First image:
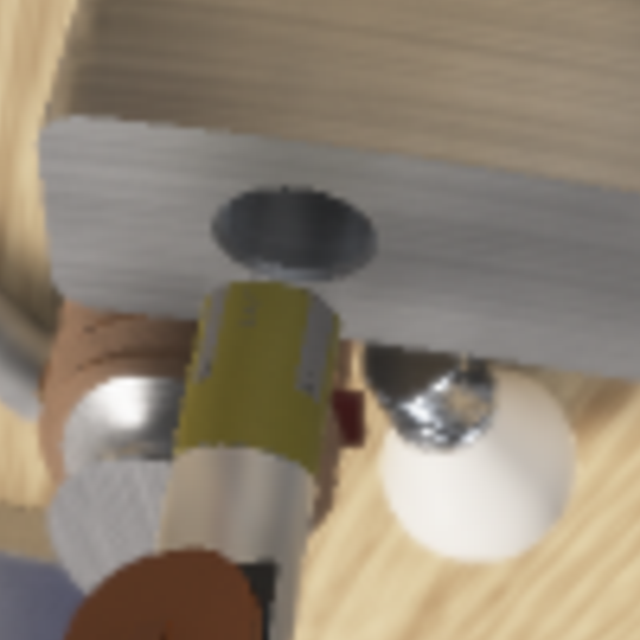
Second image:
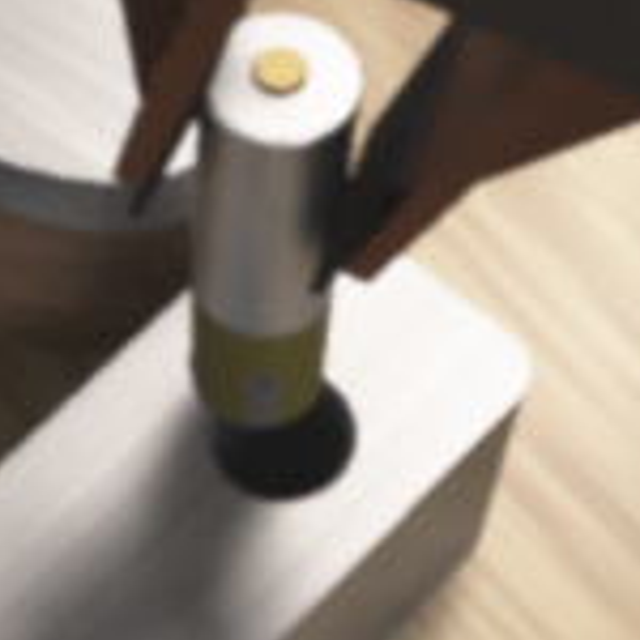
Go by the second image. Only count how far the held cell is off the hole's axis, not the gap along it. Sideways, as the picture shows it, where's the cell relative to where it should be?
Too far left
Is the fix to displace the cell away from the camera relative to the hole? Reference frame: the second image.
No
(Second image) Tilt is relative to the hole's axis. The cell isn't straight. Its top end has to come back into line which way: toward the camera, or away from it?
toward
